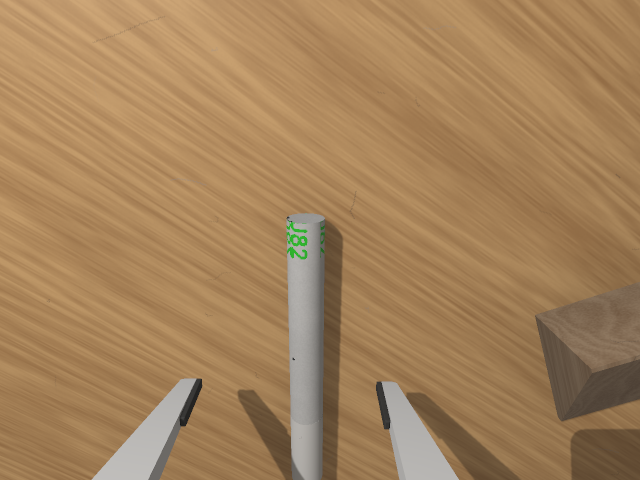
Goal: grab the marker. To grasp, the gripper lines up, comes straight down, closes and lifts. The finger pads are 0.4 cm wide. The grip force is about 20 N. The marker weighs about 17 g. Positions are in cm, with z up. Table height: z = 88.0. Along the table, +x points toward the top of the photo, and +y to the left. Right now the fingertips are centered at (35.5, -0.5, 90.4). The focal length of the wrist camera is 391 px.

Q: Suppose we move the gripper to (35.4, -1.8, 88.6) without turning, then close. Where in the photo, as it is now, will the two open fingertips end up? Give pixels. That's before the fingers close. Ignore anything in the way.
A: (241, 358) and (398, 360)

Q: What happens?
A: It's held firmly, and lifts cleanly.

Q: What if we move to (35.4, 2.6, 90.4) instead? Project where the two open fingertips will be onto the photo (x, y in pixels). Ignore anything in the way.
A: (132, 384) and (305, 386)
